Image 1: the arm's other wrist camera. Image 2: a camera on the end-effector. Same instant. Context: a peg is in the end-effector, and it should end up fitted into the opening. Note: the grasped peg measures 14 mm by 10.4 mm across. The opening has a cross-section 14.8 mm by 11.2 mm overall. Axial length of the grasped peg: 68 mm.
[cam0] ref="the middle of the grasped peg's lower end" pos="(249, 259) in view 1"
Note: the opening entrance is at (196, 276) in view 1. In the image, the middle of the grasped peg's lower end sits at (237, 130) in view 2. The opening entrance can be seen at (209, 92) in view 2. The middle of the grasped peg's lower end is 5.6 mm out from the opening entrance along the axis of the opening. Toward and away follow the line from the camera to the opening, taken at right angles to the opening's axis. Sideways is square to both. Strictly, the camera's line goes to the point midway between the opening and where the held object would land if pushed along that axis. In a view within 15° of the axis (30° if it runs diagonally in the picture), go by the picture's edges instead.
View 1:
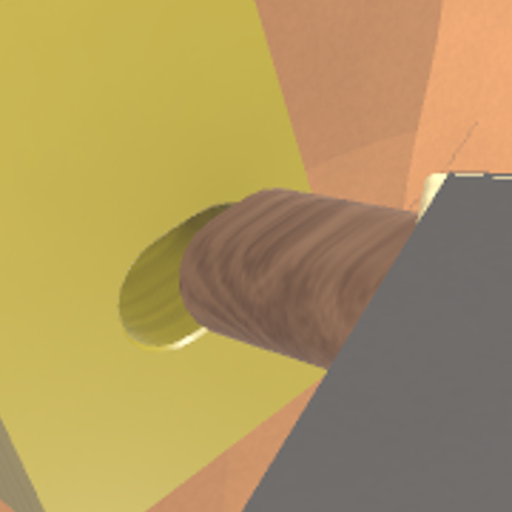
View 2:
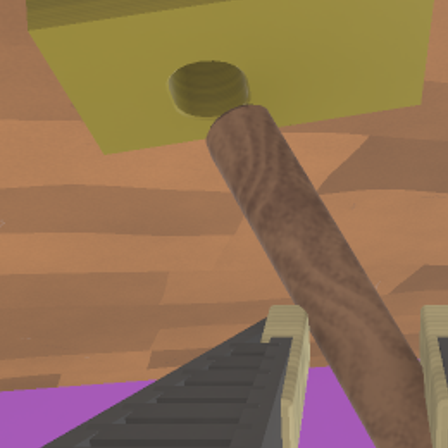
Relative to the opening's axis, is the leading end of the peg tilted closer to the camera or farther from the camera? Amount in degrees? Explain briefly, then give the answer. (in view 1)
Leading end at (249, 259)
10 mm back along its center line: (307, 273)
If it were straight, that would be at (320, 306)
The difference has a component of 24.5 px closer to the camera
At about 8.44 px/mm, that's 24.5 / 8.44 = 2.9 mm
Its back end leans asin(2.9 / 10) = 17° that way, so its leading end points farther from the camera
Answer: 17° farther
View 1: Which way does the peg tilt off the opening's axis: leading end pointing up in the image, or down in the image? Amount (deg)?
9° down
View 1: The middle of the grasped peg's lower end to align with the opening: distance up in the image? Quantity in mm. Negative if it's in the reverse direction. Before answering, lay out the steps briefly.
Leading end at (249, 259), opening at (196, 276)
Gap along the axis ≈ 5.6 mm
Pushed straight in, it lands at (211, 234)
Its miss has a component of 43.6 px up in the image
Scale that way ≈ 11.85 px/mm
Offset = 43.6 / 11.85 = 3.7 mm
Answer: -3.7
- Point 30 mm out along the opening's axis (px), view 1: (416, 431)
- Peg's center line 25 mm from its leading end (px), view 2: (316, 265)
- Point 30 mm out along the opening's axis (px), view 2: (235, 277)
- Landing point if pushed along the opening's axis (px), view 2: (232, 98)
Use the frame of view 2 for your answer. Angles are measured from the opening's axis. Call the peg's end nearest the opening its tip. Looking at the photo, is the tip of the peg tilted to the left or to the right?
To the left.
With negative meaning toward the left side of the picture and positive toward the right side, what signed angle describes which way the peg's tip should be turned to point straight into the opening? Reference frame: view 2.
+19°
